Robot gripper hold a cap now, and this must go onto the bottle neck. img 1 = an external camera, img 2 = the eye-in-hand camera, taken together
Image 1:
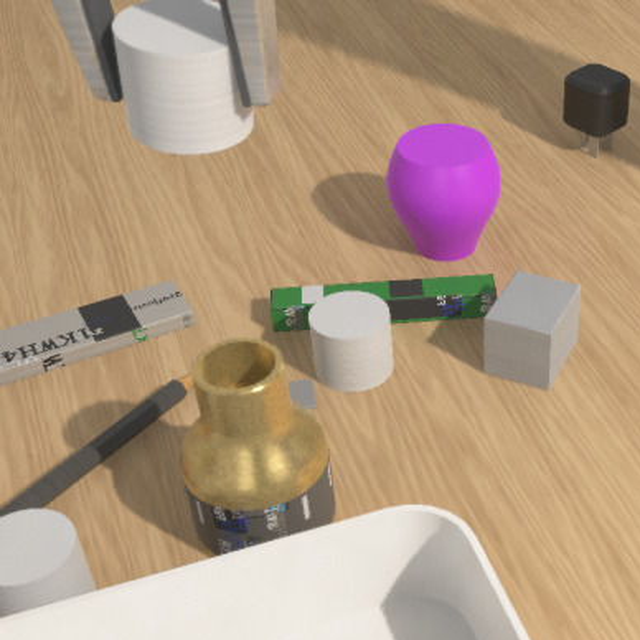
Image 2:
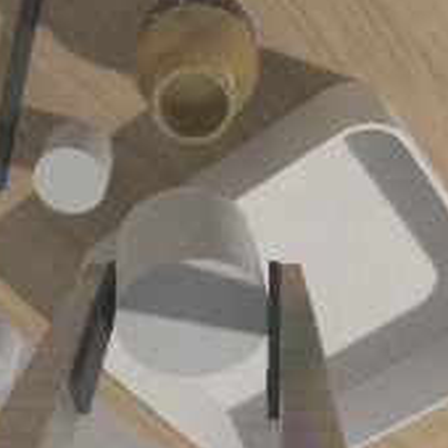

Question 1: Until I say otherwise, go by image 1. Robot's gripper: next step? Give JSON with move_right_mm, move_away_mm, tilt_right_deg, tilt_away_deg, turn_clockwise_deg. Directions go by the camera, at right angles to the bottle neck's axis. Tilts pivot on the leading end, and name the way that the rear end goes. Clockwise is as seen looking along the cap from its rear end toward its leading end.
{"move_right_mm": 0.0, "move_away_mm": 0.0, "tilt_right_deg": -4, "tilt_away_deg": 3, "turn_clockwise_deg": 0}
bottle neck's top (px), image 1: (237, 364)
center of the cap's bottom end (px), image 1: (191, 123)
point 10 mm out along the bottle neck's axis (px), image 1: (233, 340)
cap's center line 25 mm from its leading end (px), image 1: (181, 37)
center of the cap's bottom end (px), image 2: (185, 245)
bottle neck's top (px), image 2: (193, 106)
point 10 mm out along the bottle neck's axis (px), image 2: (192, 117)
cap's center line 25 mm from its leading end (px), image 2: (192, 311)
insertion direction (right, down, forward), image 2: [-0.06, -0.46, 0.89]
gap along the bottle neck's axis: 85.8 mm
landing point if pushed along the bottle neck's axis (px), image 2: (193, 106)
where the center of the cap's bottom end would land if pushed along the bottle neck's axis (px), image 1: (237, 364)
